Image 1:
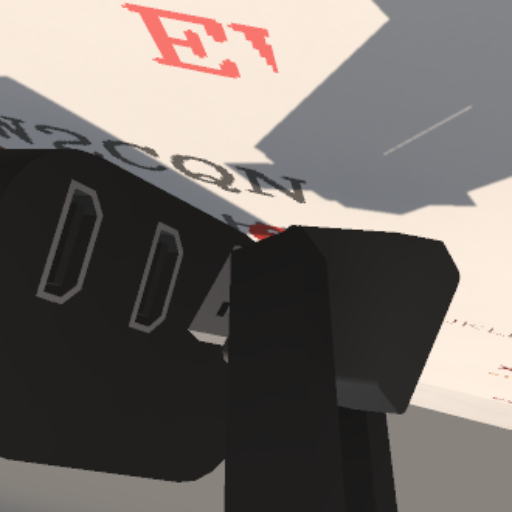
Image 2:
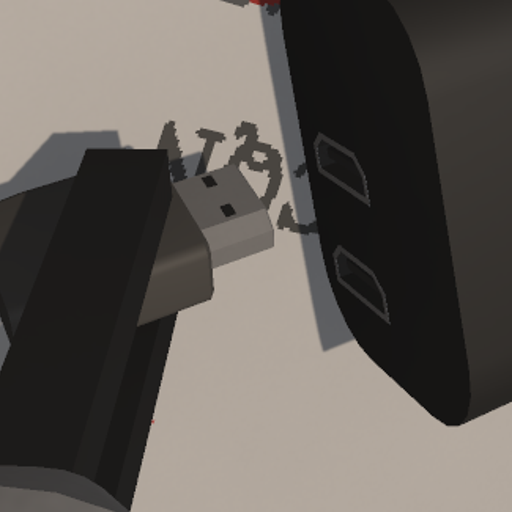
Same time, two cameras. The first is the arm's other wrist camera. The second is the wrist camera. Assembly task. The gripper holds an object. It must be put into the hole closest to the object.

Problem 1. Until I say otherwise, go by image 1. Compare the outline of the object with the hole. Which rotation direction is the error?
Clockwise
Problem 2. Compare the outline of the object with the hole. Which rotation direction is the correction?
Counterclockwise
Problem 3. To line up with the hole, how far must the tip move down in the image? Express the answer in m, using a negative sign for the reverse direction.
-0.0010
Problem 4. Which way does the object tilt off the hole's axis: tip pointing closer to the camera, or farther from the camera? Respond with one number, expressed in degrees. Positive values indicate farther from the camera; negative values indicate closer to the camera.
0
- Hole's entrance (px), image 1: (159, 279)
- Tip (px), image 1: (219, 295)
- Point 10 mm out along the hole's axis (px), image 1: (207, 286)
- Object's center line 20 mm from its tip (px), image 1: (338, 313)
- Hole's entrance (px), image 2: (339, 165)
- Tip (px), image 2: (251, 199)
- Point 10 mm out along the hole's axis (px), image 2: (268, 189)
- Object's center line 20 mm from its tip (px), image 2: (93, 252)
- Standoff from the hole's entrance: 0.0127 m
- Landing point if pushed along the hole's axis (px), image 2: (343, 168)
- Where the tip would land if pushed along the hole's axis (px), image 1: (156, 286)
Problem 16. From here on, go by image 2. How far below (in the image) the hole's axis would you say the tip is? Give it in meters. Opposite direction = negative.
+0.0005
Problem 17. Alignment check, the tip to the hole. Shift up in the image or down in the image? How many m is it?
0.0005 m up
